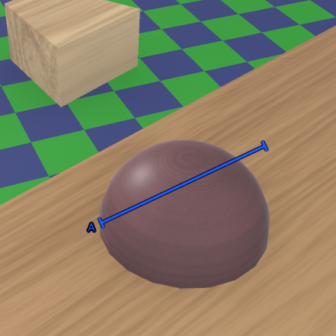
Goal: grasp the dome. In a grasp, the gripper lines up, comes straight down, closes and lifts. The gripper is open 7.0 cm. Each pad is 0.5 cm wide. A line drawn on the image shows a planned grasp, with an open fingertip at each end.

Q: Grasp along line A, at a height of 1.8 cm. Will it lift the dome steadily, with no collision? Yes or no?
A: No
